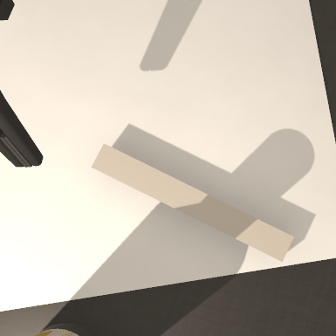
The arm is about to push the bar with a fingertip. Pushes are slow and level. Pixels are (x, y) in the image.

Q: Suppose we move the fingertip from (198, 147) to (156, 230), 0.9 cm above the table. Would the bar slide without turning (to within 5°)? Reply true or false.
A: false
